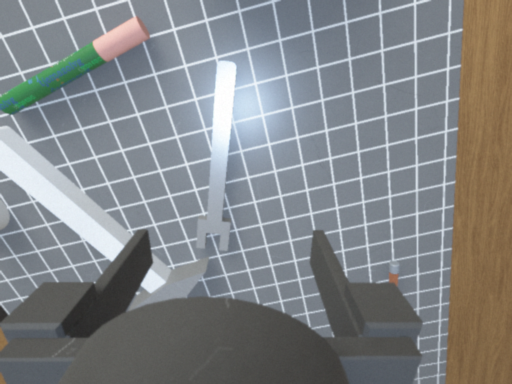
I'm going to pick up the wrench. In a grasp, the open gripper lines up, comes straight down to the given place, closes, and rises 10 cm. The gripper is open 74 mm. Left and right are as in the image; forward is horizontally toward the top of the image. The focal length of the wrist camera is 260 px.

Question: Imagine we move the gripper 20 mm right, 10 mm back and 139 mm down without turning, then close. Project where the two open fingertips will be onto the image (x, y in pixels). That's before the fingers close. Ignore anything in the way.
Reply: (224, 173) and (300, 174)

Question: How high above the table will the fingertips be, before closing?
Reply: 4 mm

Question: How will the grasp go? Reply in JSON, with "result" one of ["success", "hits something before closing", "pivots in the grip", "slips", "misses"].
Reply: {"result": "hits something before closing"}

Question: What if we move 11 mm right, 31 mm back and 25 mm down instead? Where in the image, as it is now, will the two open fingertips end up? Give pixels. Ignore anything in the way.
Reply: (193, 265) and (316, 265)

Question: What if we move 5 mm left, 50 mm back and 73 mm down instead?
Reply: (187, 247) and (280, 247)

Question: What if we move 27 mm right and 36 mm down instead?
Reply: (219, 211) and (343, 211)

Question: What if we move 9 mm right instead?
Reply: (170, 245) and (329, 245)

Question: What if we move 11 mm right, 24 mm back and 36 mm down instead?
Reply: (195, 246) and (312, 246)

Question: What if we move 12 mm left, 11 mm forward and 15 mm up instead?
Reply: (105, 243) and (291, 243)

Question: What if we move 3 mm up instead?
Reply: (149, 249) and (312, 249)

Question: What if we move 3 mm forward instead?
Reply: (150, 239) and (311, 240)
